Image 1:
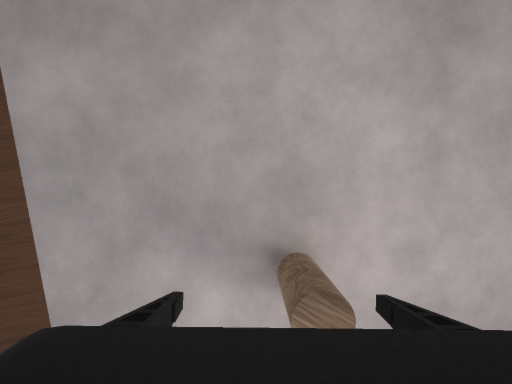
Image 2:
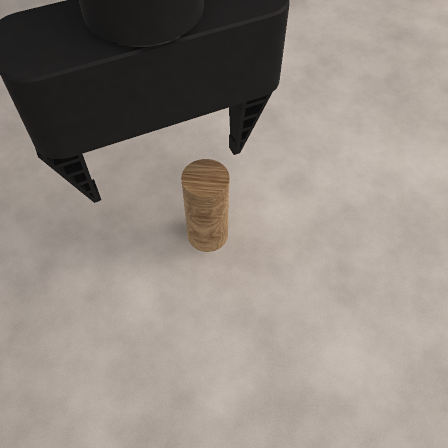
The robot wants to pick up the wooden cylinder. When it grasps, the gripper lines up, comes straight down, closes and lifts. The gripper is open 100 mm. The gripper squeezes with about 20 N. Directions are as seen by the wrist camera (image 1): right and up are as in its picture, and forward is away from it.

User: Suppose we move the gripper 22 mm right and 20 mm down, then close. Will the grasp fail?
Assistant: Yes
